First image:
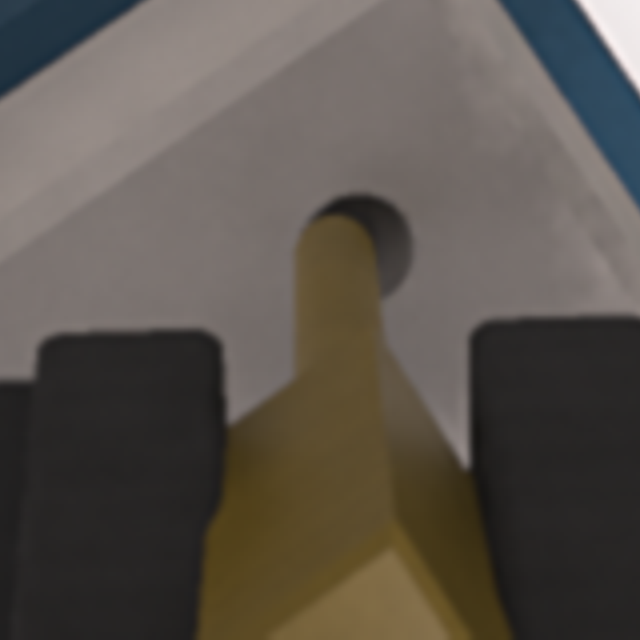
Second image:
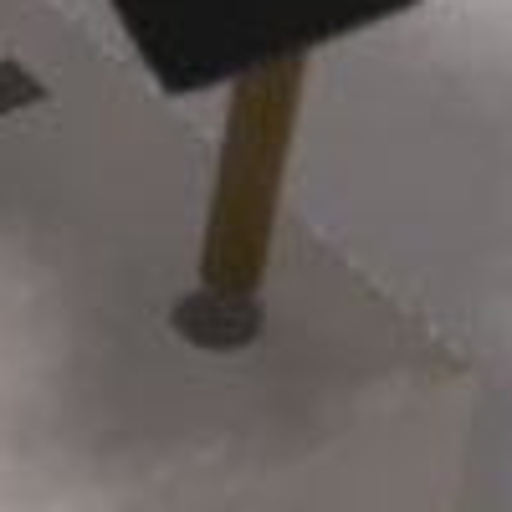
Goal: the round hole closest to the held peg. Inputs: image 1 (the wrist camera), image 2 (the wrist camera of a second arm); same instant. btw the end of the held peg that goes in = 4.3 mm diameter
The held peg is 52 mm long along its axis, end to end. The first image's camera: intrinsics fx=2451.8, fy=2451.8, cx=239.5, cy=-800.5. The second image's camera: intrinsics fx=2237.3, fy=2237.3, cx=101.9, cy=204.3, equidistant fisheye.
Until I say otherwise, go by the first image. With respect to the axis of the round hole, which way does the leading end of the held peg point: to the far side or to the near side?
Far side
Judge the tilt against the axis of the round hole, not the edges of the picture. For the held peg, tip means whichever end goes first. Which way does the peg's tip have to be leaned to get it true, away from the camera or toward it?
Toward
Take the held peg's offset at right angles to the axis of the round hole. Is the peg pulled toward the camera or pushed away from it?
pulled
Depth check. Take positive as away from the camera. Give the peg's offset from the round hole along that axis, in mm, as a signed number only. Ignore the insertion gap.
-1
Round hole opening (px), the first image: [359, 252]
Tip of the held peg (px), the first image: [334, 256]
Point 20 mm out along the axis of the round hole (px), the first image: [391, 433]
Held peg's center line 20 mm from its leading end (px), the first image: [342, 381]
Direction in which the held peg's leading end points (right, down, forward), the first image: [0.02, 0.15, 0.99]
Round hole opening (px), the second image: [220, 315]
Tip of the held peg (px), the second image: [229, 278]
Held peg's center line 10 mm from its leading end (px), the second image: [254, 154]
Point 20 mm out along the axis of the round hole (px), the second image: [228, 65]
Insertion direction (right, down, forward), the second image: [0.01, 0.78, 0.62]
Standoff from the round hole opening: 2 mm
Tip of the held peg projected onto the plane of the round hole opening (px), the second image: [228, 300]
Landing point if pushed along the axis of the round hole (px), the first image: [332, 241]
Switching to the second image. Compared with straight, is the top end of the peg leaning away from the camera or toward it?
Away
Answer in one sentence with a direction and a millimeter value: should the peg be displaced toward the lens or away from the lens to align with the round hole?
It should be displaced 2 mm toward the lens.
